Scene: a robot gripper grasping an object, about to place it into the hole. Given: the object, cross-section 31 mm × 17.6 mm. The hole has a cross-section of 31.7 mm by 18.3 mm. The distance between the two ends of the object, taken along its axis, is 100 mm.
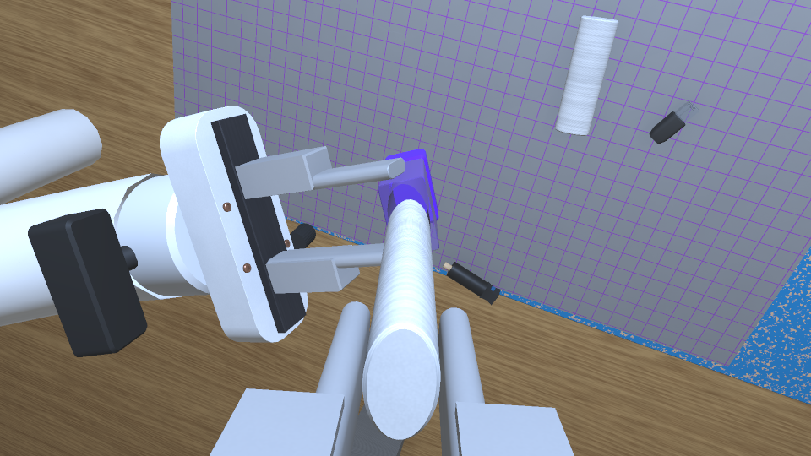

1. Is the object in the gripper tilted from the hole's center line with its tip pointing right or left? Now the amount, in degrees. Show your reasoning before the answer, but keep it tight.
Tip at (408, 236)
50 mm back along its center line: (405, 289)
If it were straight, that would be at (404, 283)
The difference has a component of 1.4 px right
At about 3.22 px/mm, that's 1.4 / 3.22 = 0.4 mm
Its back end leans asin(0.4 / 50) = 0° that way
Final answer: 0 degrees

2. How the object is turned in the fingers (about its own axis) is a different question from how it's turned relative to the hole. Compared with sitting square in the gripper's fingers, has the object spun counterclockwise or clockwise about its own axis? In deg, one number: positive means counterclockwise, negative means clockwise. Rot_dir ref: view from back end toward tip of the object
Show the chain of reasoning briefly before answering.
Across its tip, its midline runs from (388, 235) to (427, 237)
Square in the fingers, that would run from (388, 235) to (427, 237)
So it's rolled about 0°
Final answer: 0

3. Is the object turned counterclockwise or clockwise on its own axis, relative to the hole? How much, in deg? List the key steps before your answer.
Across its tip, its midline runs from (388, 235) to (427, 237)
Matched to the hole, that would run from (389, 240) to (426, 232)
So it's rolled about 16° clockwise
Final answer: 16 degrees clockwise

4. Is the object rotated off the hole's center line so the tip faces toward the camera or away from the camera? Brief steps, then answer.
If it were straight, the object would be seen about 17° from end-on
It's seen about 20° from end-on
Its back end leans 20 - 17 = 3° away from the camera, so its tip points toward the camera
Final answer: toward

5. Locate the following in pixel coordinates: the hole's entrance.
(408, 218)

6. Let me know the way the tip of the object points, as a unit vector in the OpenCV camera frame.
[0.02, -0.32, 0.95]

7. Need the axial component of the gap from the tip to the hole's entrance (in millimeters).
26.4

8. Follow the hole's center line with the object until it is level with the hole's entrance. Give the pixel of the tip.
(409, 218)
